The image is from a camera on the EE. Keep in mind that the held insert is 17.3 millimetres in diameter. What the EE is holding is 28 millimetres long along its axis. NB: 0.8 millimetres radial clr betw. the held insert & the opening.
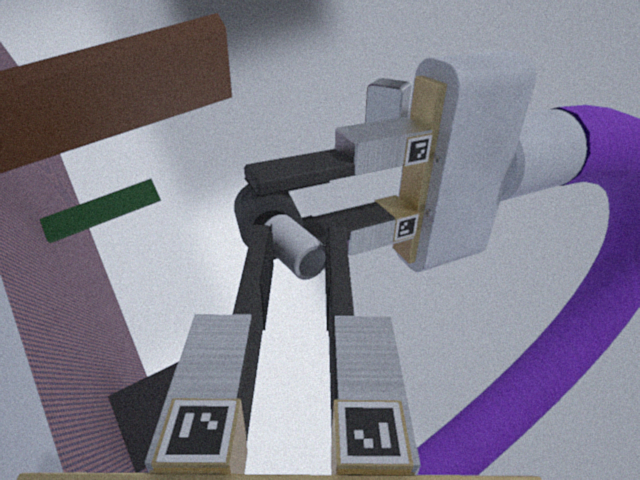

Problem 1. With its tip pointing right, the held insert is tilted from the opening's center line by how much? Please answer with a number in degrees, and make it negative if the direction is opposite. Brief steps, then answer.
Tip at (277, 232)
20 mm back along its center line: (301, 253)
If it were straight, that would be at (287, 257)
The difference has a component of 14.3 px right
At about 2.39 px/mm, that's 14.3 / 2.39 = 6.0 mm
Its tail end leans asin(6.0 / 20) = 17° that way, so its tip points left
=> -17
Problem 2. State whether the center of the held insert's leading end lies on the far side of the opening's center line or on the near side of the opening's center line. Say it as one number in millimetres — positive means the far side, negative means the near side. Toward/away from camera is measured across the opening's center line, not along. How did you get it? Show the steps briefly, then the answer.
Tip at (277, 232), opening at (271, 228)
Gap along the axis ≈ 13.7 mm
Pushed straight in, it lands at (271, 217)
Its miss has a component of 10.6 px to the near side
Scale that way ≈ 1.73 px/mm
Offset = 10.6 / 1.73 = 6.1 mm
=> -6.1
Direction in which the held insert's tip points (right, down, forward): [-0.57, -0.46, 0.68]
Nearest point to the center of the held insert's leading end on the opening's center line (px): (277, 243)
